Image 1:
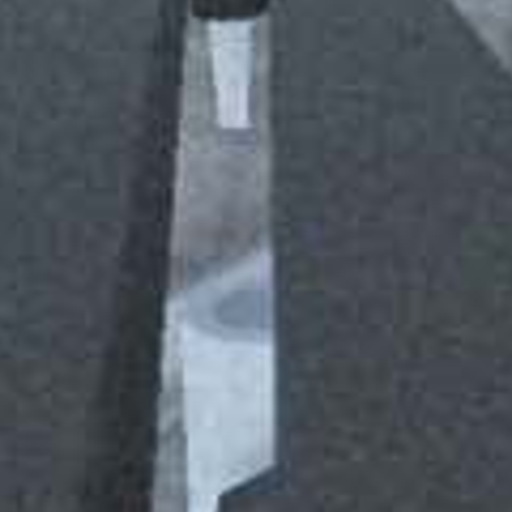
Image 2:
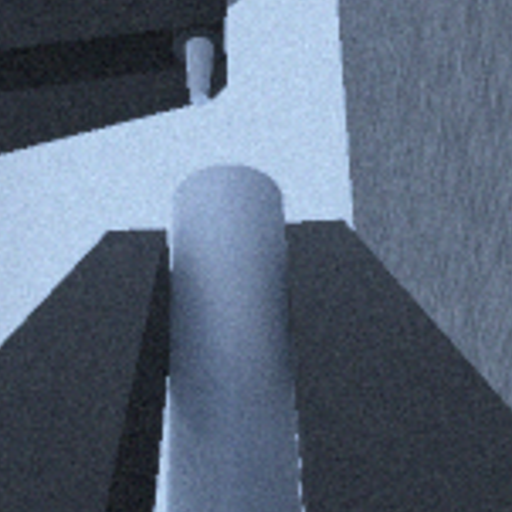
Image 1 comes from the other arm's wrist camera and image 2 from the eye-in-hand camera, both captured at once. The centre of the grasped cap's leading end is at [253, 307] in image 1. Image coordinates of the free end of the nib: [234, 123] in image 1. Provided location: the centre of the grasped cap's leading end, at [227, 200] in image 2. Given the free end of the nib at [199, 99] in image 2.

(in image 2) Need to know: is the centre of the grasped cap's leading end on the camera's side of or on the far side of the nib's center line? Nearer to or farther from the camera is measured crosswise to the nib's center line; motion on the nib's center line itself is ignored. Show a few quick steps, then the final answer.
Image 2: leading end at [227, 200], nib at [199, 99]
Image 1: leading end at [253, 307], nib at [234, 123]
Let g be the gap along the axis, d the offset away from image 2's camera, and s the offset to the right in image 2
s ≈ 2.7 mm
In image 2 it looks 9.3 mm out along the axis: 0.68 g + 0.73 d - 0.01 s = 9.3
In image 1 it looks 12.7 mm out along the axis: 0.94 g - 0.01 d - 0.34 s = 12.7
Solving: g = 14.5 mm, d = -0.7 mm
=> Camera's side
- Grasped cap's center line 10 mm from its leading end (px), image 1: [258, 441]
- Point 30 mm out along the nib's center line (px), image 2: [198, 340]
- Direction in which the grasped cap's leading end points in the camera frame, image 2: [-0.02, -0.67, 0.74]
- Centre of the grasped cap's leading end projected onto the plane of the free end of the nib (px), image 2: [225, 94]
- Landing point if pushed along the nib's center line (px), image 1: [245, 110]
